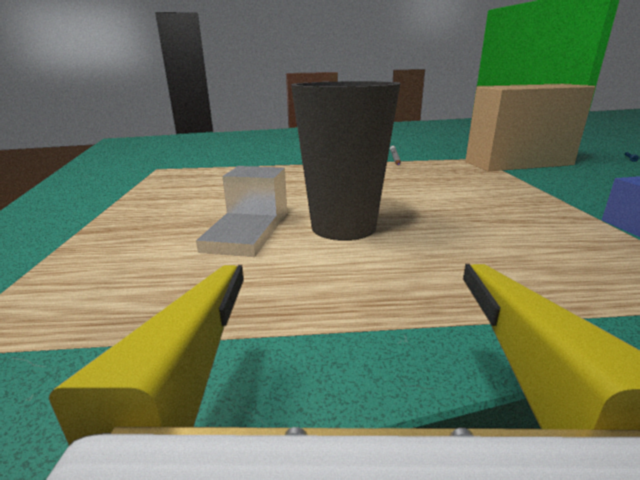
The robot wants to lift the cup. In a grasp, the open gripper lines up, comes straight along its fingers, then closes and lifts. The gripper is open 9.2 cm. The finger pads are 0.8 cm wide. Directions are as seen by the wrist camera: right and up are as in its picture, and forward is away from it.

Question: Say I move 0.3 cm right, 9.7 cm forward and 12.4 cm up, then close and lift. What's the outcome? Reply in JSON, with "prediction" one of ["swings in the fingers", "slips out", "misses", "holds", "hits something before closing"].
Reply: {"prediction": "slips out"}
